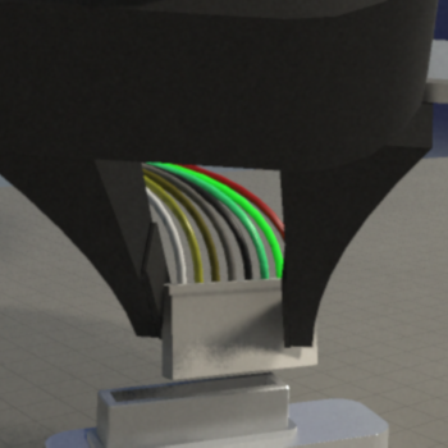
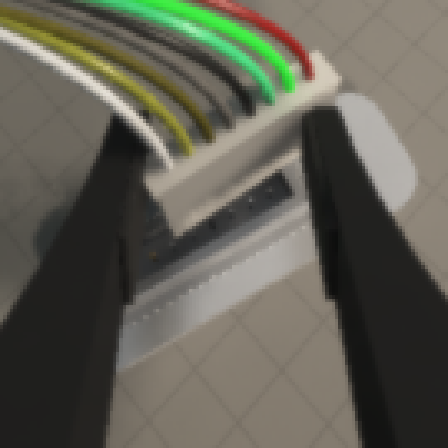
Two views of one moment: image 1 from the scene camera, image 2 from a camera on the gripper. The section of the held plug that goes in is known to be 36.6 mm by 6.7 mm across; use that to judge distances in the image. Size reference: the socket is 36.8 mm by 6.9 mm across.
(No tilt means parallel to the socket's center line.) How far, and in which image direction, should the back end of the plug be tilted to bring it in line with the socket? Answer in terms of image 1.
2° to the right
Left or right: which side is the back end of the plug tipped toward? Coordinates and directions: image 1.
Left
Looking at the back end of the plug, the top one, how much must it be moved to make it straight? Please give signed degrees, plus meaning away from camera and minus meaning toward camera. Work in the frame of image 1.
-9°
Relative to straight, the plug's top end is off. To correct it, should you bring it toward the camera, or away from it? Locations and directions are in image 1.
toward
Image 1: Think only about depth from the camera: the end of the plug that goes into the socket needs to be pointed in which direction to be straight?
Away from the camera
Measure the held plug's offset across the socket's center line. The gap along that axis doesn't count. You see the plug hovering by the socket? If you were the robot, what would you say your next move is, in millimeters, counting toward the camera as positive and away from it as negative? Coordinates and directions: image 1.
+8.5 mm
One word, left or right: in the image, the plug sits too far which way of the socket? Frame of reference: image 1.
right
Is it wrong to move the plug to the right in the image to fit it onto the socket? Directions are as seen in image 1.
Yes
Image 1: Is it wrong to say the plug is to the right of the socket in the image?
No
